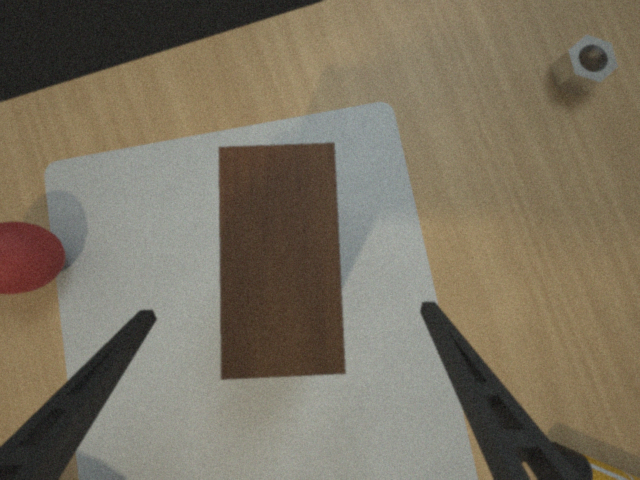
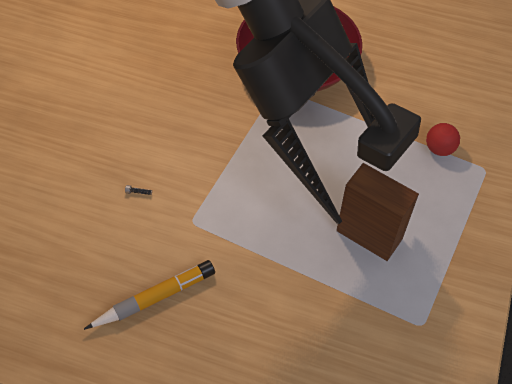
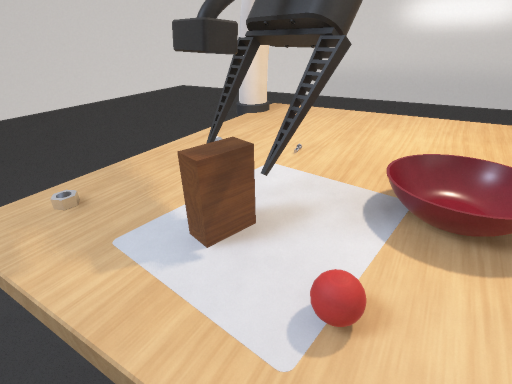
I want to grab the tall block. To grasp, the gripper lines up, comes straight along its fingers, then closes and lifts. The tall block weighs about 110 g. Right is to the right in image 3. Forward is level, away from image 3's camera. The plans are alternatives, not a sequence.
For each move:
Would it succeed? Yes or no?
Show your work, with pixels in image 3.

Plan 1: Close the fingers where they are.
Open fingertips: (208, 150) and (262, 173)
Their height above the table: 71 mm
Way in: clear.
The fingers overlap it by 23 mm from their tips.
Width at the pads: 31 mm
Once gripped, the pads press on it head-on.
Weight: about 110 g
Center of mass: (220, 190)
The pads can hold that.
Answer: Yes

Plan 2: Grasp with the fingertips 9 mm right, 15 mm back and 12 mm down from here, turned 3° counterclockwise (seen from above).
Open fingertips: (214, 165) and (274, 192)
Their height above the table: 59 mm
Way in: clear.
The fingers overlap it by 34 mm from their tips.
Width at the pads: 38 mm
Once gripped, the pads press on it head-on.
Weight: about 110 g
Center of mass: (220, 190)
The pads can hold that.
Answer: Yes
